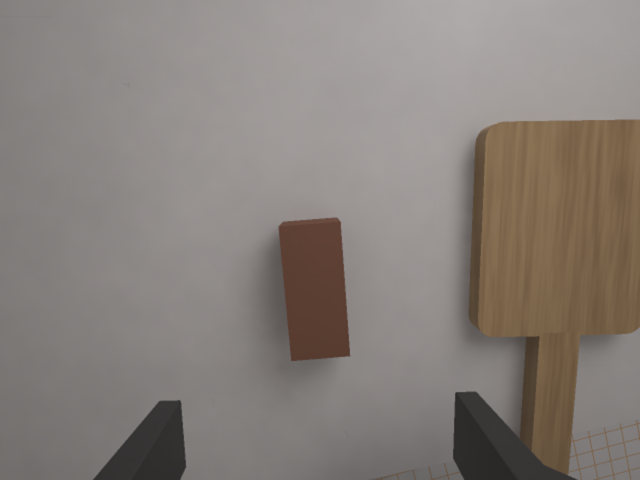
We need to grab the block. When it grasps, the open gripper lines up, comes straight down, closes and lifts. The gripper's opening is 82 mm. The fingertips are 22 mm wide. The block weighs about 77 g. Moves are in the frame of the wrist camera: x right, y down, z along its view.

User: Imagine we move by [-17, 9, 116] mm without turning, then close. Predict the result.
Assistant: It's held firmly, and lifts cleanly.

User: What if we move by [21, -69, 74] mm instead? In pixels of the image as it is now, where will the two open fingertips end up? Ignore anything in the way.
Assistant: [280, 219] and [441, 215]

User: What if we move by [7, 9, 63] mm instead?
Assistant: [247, 381] and [419, 376]

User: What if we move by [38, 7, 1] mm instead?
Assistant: [310, 454] and [575, 445]

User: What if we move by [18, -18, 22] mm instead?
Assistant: [256, 352] and [480, 346]

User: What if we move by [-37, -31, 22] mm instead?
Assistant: [104, 316] and [329, 310]
